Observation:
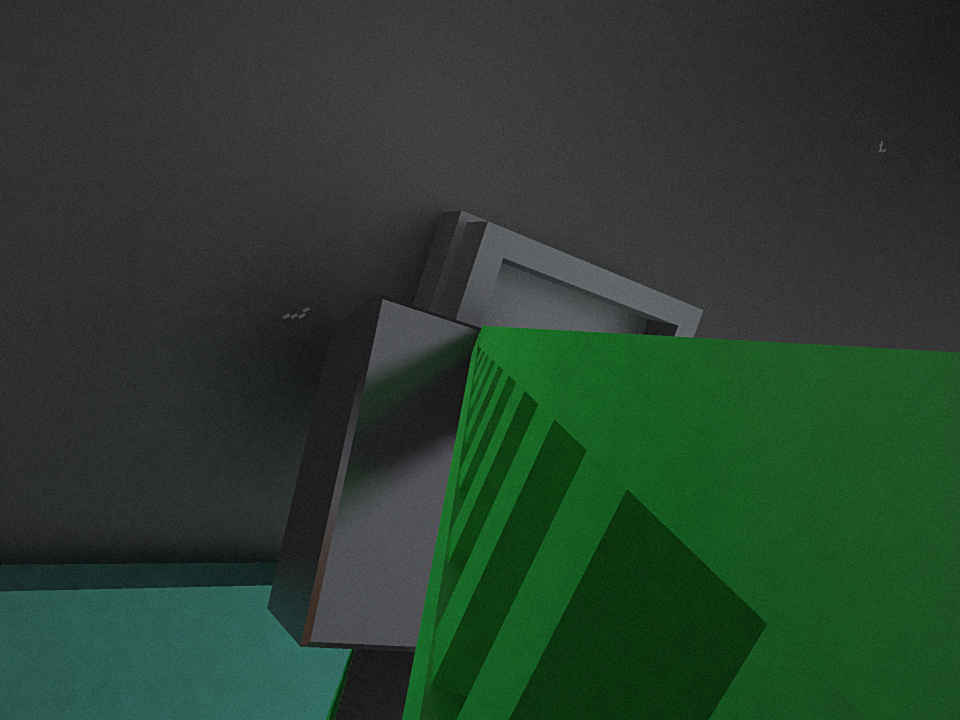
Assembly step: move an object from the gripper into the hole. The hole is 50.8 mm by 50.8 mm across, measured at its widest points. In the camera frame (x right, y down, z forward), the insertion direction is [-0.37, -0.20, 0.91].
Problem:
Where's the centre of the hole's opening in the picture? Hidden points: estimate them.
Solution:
(561, 397)
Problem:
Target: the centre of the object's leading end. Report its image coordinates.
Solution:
(426, 482)
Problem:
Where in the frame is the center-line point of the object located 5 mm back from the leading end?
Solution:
(437, 482)
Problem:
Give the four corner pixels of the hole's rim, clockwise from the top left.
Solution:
(503, 257), (678, 325), (609, 514), (428, 479)
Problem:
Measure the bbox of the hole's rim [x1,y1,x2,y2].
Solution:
[428, 257, 678, 514]
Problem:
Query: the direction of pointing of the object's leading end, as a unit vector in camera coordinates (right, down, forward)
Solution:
[-0.49, 0.16, 0.86]
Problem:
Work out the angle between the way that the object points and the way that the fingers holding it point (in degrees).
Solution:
37.6°
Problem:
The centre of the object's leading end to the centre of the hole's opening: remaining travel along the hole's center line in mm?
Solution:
12 mm
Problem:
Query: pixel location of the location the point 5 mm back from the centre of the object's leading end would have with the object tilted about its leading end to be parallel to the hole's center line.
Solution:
(433, 492)
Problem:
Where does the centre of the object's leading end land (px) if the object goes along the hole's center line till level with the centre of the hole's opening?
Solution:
(409, 459)
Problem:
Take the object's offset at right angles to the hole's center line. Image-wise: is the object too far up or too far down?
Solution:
Too far down
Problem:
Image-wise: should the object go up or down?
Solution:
Up
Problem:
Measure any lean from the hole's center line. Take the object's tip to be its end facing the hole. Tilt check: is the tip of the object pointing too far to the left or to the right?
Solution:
left
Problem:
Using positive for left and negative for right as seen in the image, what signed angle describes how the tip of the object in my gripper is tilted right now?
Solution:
9.0°
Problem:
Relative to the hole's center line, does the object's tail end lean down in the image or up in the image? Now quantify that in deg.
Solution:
up, 19.9°
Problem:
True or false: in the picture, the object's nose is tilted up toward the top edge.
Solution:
False
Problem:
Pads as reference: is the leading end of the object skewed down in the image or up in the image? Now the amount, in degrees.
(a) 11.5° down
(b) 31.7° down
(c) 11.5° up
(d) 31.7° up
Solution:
b
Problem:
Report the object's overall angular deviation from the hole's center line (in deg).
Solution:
22.0°
